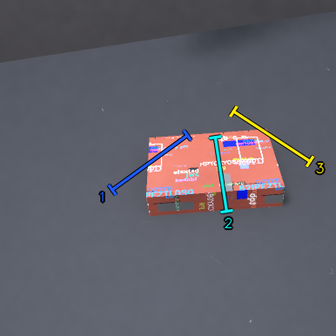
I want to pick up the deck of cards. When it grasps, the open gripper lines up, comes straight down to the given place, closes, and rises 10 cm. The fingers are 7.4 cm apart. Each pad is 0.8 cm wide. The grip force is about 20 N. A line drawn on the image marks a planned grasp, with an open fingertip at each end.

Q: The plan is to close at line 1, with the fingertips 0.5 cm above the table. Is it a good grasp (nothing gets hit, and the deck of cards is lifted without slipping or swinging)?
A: No.
